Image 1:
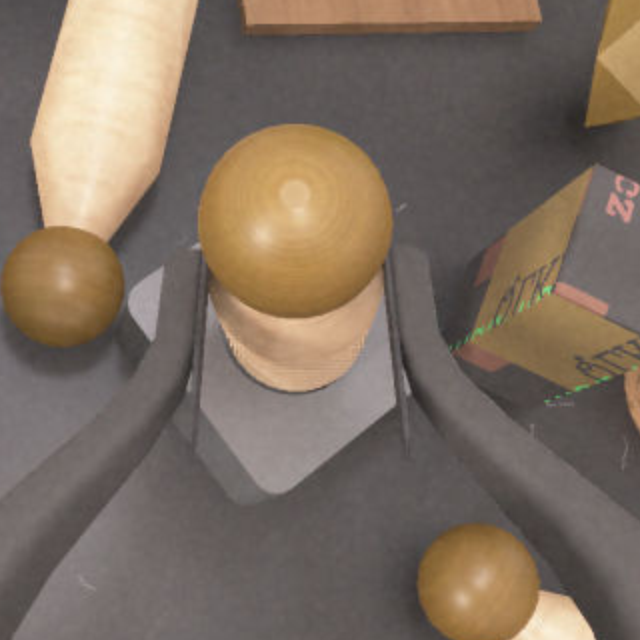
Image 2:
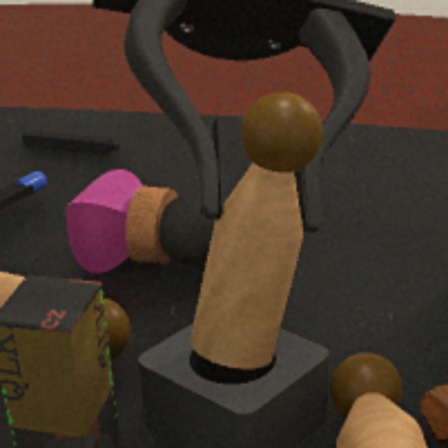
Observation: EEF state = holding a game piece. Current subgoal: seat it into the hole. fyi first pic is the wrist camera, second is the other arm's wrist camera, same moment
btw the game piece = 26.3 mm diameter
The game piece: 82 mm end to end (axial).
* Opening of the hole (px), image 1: [291, 323]
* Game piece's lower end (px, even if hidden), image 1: [296, 320]
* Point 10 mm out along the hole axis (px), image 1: [304, 309]
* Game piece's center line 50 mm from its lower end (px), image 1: [295, 259]
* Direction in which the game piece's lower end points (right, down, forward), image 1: [0.01, 0.21, 0.98]
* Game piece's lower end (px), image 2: [231, 349]
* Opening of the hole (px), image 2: [232, 359]
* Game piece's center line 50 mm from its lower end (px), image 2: [266, 198]
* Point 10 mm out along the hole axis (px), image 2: [231, 332]
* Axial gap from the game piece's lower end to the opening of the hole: 3 mm
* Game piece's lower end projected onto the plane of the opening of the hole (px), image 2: [231, 358]
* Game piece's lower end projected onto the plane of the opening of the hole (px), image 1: [292, 325]
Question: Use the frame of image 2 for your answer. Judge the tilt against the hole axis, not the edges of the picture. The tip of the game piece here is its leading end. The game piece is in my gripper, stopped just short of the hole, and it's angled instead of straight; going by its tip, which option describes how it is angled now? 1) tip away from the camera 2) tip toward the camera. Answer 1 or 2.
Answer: 2
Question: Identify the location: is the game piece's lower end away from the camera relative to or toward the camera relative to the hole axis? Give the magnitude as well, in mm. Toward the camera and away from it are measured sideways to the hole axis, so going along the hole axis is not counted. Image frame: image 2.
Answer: 0 mm
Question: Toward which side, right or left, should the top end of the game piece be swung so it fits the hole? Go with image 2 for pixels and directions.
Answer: left
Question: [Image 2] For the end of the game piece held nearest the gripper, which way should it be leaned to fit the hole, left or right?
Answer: left
